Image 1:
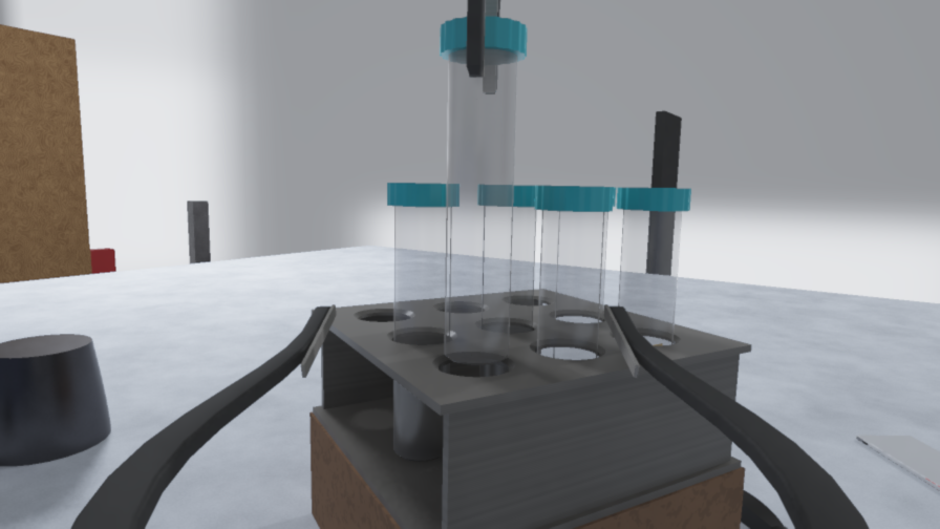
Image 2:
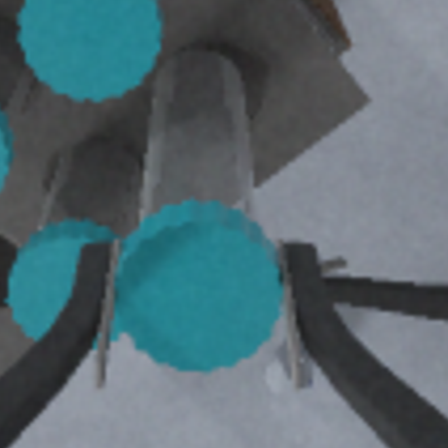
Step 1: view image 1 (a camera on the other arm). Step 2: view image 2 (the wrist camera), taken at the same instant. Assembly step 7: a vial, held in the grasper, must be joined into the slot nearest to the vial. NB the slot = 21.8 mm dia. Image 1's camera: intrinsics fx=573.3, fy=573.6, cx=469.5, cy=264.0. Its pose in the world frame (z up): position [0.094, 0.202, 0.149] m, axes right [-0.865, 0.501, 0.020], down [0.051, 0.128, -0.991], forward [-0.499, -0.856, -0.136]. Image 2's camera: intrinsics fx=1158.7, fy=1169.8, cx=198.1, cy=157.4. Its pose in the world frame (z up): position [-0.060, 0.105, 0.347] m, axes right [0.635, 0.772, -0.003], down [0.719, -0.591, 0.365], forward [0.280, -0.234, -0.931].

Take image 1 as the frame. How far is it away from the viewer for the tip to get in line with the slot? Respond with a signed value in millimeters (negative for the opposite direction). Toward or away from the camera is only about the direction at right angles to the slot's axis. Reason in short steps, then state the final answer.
Image 1: tip at (476, 356), slot at (473, 363)
Image 2: tip at (198, 90), slot at (217, 90)
Let g be the gap along the axis, d the offset away from image 1's camera, and s the offset to the right in image 1
s ≈ 0.8 mm
In image 1 it looks 2.3 mm out along the axis: 0.95 g + 0.3 d = 2.3
In image 2 it looks -4.4 mm across the axis (right is positive): -0.99 d - 0.1 s = -4.4
Solving: g = 1.0 mm, d = 4.4 mm
Answer: -4.4
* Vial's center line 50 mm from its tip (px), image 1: (479, 196)
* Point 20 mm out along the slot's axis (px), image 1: (475, 299)
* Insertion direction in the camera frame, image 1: [-0.02, 0.99, 0.14]
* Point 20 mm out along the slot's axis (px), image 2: (218, 119)
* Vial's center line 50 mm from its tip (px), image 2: (198, 174)
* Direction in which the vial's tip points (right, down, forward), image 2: [0.00, -0.37, 0.93]
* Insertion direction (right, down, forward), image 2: [0.00, -0.37, 0.93]
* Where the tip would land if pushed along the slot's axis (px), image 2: (198, 89)
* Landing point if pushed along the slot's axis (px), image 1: (476, 359)
